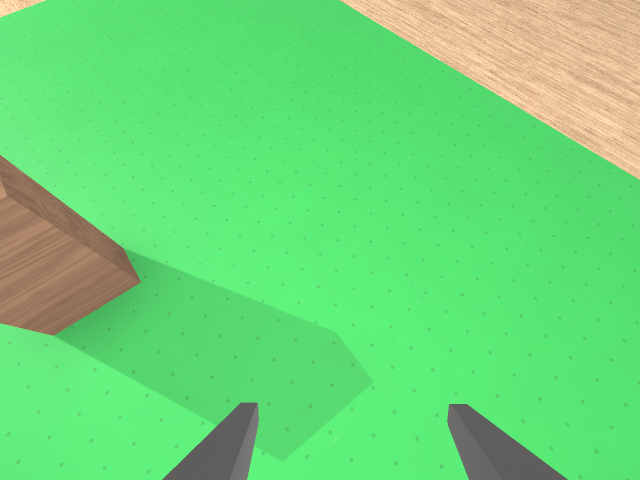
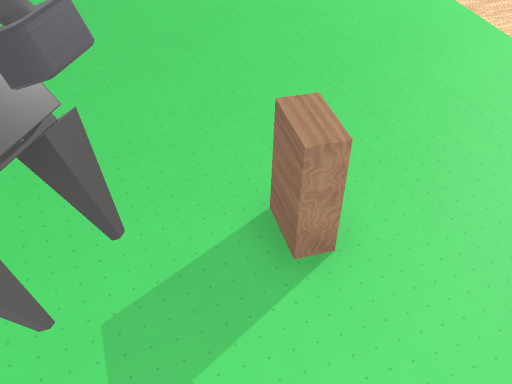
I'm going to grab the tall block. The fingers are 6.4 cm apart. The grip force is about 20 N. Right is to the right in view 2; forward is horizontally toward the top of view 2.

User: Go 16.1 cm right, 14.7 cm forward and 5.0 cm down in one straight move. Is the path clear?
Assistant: No.
